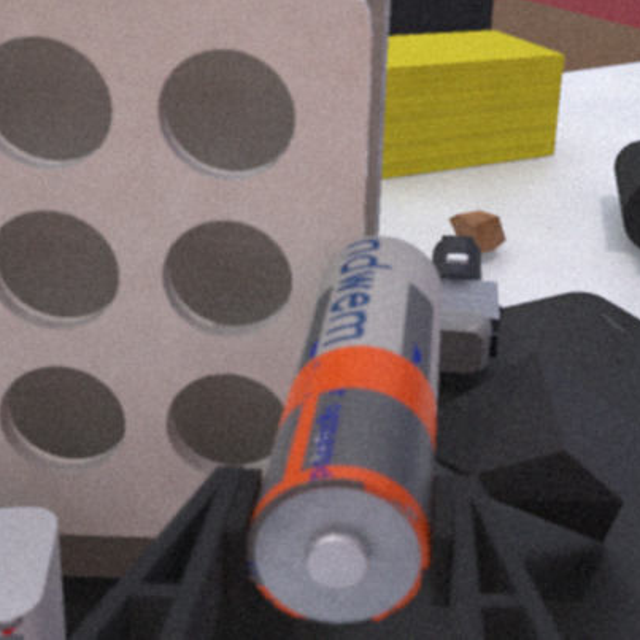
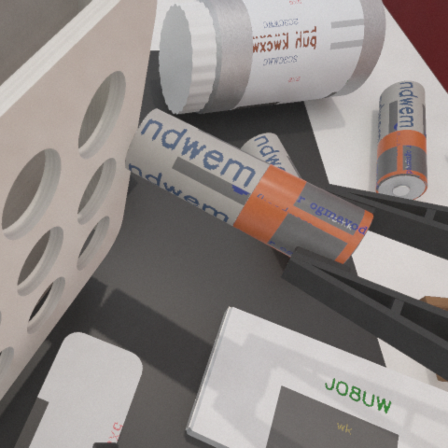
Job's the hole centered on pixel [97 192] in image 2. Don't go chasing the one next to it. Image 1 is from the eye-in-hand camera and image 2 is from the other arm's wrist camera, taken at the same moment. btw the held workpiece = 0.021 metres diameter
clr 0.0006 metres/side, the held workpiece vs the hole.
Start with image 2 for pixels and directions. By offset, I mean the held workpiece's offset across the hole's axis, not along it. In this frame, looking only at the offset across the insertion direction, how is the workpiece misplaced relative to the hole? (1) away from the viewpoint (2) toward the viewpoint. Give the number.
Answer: 1

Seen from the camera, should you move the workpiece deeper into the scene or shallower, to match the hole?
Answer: Shallower

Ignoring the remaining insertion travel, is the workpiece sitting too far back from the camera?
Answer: Yes.

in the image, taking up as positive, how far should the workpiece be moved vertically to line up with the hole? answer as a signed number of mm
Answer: -20.3 mm

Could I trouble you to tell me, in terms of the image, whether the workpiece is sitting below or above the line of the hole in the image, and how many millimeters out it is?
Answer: Above, 20.3 mm

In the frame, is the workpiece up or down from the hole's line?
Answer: It's up from the line in the frame.

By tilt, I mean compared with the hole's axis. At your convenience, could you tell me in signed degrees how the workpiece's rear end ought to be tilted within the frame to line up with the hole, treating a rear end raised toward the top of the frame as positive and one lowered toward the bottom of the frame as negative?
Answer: +2°

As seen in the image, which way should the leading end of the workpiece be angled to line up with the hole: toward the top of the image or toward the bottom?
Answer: bottom

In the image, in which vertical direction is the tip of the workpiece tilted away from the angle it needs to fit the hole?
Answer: Up
